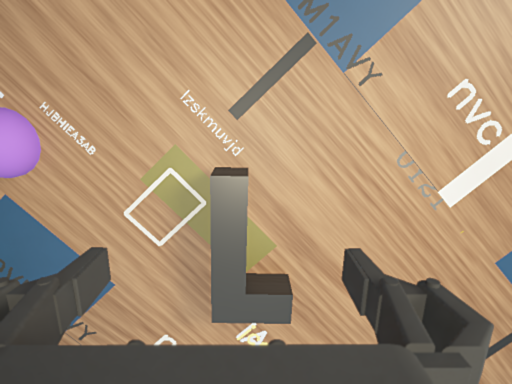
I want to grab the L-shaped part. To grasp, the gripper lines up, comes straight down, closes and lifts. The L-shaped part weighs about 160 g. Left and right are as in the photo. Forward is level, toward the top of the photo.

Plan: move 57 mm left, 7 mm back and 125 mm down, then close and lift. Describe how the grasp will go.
A finger hits the L-shaped part on the way in.

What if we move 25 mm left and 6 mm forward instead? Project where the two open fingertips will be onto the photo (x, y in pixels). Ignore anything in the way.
(52, 251) and (289, 252)

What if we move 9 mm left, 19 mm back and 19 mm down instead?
(113, 278) and (314, 278)

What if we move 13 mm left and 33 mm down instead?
(111, 234) and (302, 235)

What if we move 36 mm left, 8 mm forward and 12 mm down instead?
(43, 237) and (264, 238)

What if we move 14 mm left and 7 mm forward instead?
(77, 250) and (313, 251)

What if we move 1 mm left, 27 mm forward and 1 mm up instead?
(99, 208) and (346, 210)

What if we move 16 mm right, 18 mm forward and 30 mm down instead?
(160, 206) and (359, 207)

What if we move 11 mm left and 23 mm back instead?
(93, 307) and (317, 307)
